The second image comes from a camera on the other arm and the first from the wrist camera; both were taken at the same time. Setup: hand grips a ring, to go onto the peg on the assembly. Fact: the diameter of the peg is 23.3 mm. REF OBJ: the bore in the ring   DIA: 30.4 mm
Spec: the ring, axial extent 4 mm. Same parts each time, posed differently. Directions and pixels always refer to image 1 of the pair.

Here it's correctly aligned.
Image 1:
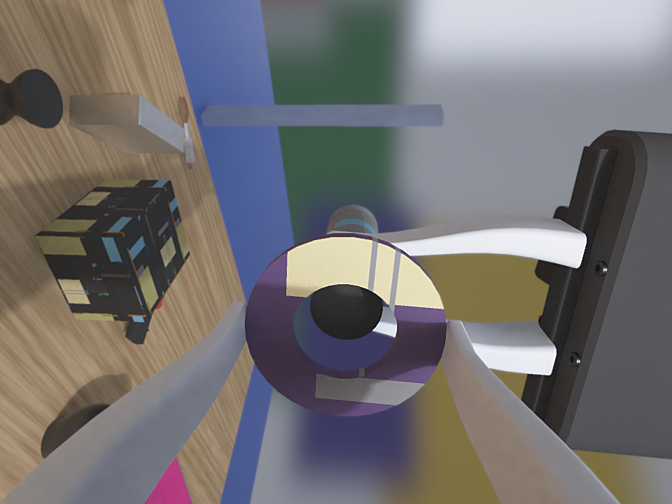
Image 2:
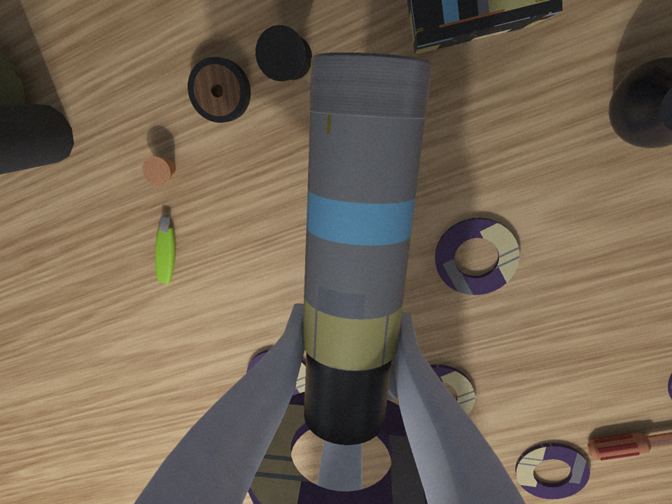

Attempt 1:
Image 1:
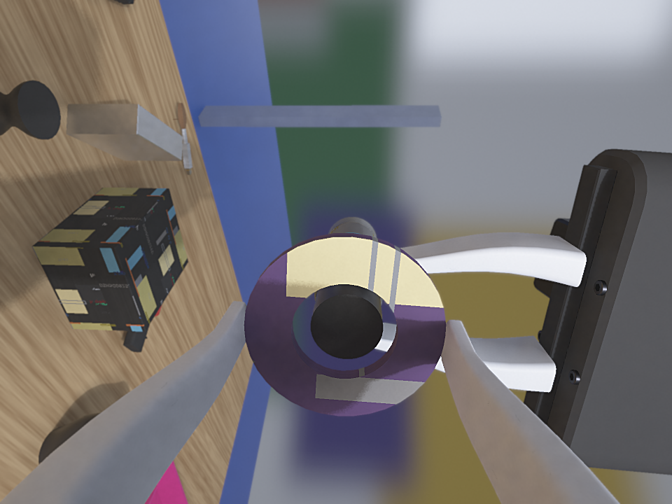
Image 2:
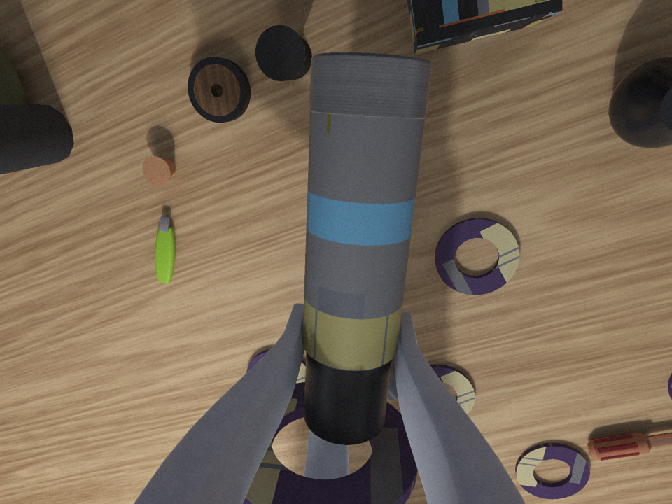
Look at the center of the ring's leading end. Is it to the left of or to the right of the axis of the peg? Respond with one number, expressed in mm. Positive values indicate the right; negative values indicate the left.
-1

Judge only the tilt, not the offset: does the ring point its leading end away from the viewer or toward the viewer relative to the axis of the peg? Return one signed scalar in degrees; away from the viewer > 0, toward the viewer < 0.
0

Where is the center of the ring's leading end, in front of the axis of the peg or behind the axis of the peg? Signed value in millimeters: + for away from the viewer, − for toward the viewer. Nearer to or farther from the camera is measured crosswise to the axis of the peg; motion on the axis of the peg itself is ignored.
-6
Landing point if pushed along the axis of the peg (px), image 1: [345, 310]
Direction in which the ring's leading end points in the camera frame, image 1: [0.03, -0.32, 0.95]
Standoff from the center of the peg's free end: 10 mm

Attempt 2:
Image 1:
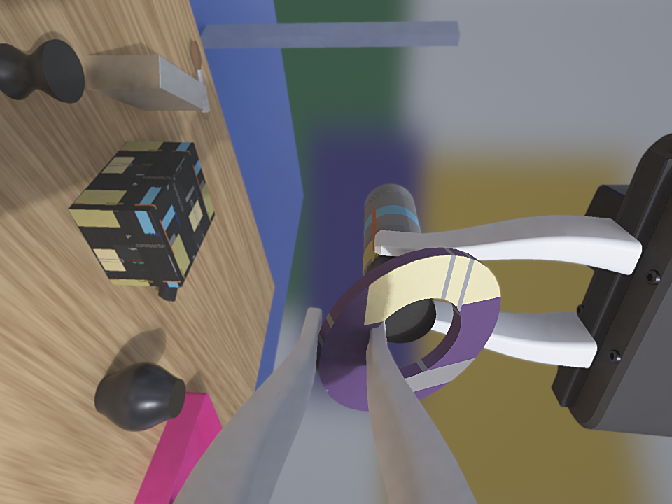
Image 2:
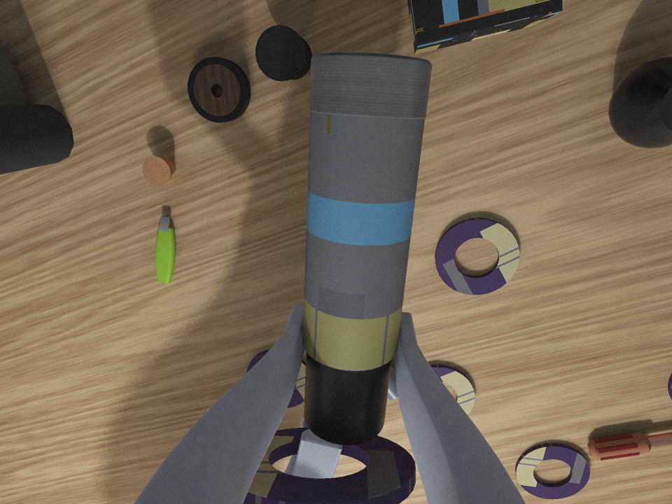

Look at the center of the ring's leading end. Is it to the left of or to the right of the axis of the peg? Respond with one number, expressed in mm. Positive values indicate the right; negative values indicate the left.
+2

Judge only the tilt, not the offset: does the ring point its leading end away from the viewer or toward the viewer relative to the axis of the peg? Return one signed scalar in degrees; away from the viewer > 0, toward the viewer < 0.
-9

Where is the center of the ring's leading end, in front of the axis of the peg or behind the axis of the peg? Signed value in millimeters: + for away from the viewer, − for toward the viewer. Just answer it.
-6
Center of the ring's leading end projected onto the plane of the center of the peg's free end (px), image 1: [403, 299]
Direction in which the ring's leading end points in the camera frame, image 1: [-0.35, -0.52, 0.78]
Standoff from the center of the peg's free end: 16 mm
